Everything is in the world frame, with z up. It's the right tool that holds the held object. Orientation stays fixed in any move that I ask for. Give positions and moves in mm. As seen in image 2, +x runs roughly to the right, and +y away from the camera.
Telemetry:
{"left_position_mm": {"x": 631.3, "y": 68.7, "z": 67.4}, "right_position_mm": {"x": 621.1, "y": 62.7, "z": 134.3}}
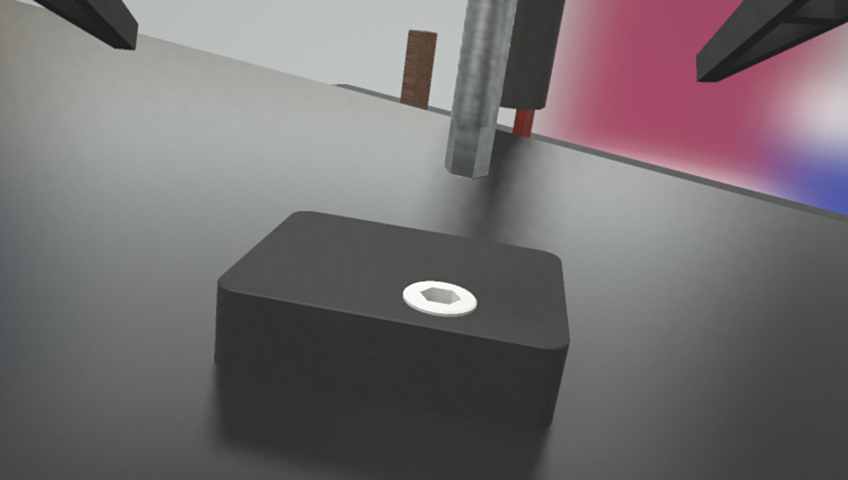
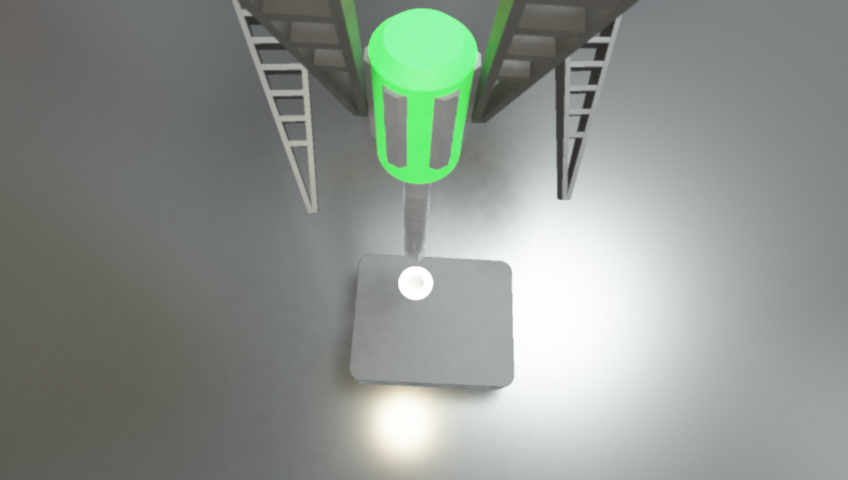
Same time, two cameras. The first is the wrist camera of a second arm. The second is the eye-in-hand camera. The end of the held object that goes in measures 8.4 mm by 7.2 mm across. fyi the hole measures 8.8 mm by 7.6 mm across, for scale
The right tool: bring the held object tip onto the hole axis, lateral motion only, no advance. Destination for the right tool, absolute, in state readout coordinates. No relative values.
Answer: {"x": 622.5, "y": 58.6, "z": 134.3}
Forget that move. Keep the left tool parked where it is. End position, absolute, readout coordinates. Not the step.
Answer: {"x": 631.3, "y": 68.7, "z": 67.4}
